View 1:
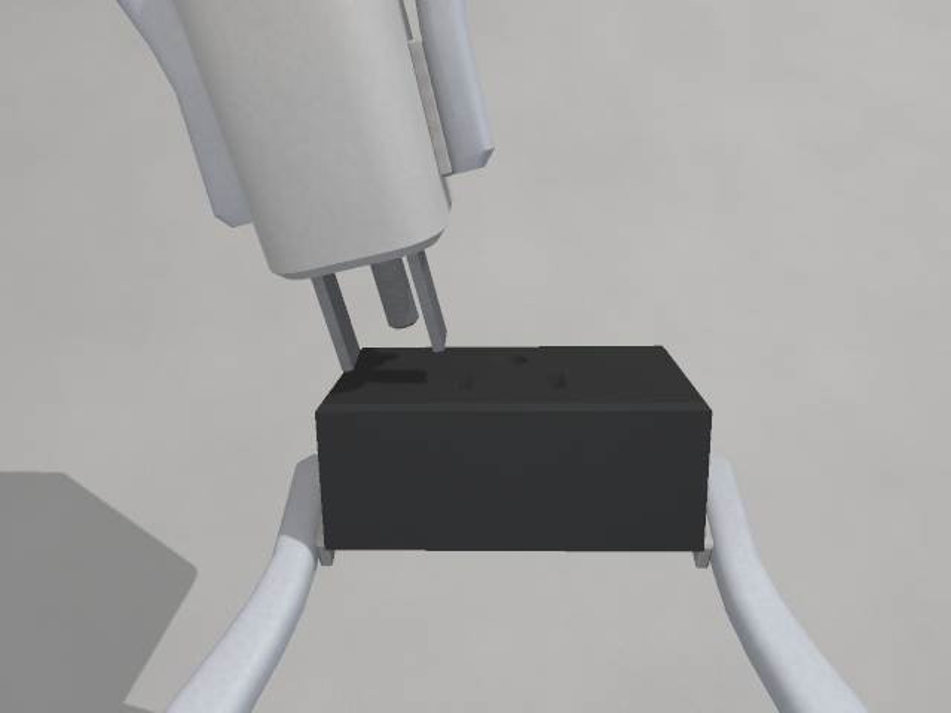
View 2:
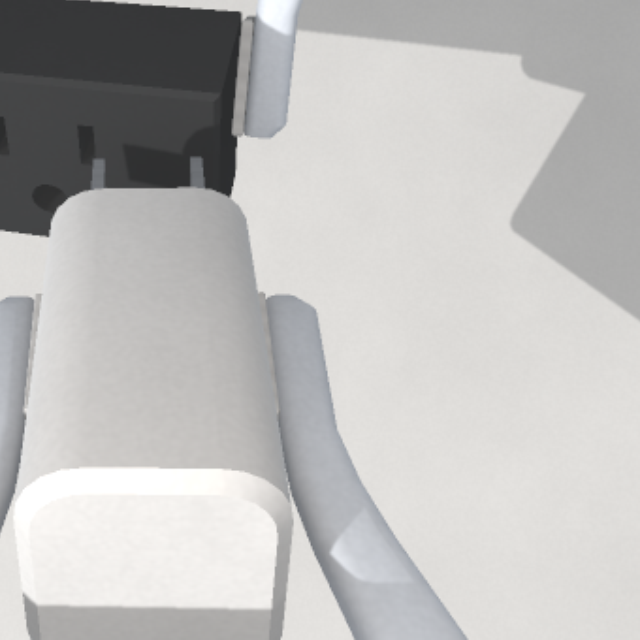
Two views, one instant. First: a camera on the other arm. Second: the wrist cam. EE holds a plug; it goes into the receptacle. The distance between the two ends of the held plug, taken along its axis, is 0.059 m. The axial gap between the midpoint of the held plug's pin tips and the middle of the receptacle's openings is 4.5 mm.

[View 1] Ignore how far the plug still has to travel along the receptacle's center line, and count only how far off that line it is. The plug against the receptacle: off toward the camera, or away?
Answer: away
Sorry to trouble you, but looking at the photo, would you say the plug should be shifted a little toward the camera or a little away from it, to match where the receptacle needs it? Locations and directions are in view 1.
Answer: toward
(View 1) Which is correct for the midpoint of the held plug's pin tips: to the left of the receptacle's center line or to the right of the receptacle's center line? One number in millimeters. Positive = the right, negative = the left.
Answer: -16
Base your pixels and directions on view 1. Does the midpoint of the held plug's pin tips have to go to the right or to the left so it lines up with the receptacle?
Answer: Right
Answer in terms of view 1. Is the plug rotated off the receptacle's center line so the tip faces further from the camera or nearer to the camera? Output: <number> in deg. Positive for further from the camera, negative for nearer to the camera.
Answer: 9
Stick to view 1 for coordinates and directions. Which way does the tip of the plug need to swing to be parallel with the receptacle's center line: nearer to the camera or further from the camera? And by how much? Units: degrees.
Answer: Nearer, 9°
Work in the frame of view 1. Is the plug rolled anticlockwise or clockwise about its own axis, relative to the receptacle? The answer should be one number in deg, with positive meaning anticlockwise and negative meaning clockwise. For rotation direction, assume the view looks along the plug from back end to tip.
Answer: 0
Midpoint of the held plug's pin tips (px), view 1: [400, 339]
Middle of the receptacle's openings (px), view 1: [510, 370]
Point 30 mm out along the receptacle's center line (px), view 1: [508, 154]
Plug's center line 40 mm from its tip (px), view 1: [312, 49]
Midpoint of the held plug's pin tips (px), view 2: [148, 208]
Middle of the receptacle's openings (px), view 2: [46, 168]
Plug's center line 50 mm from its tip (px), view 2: [151, 504]
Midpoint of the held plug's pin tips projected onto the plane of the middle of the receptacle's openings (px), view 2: [154, 186]
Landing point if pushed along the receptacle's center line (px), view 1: [401, 369]
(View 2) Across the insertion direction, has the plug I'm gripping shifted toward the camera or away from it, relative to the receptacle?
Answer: It has shifted toward the camera.
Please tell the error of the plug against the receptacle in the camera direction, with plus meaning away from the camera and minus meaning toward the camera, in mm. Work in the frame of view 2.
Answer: -4 mm
